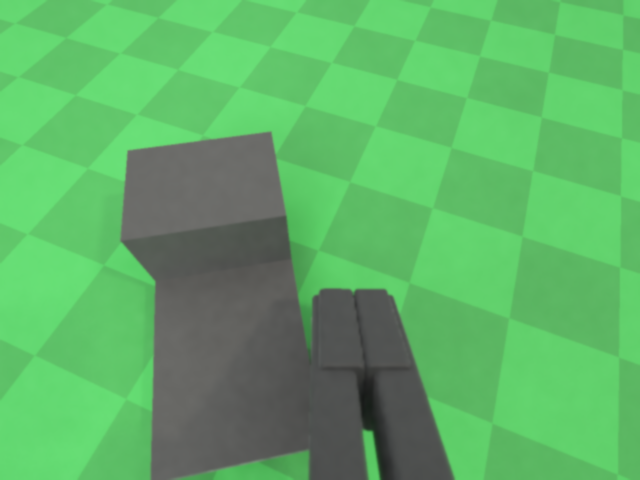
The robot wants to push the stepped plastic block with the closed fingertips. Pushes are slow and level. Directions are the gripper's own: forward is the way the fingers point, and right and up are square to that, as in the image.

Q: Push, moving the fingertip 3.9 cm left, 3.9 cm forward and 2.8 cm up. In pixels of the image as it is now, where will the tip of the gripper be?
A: (231, 183)

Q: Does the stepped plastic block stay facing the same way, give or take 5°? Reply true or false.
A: false

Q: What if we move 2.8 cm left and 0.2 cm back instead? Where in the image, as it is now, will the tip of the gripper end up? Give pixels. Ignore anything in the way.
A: (251, 321)
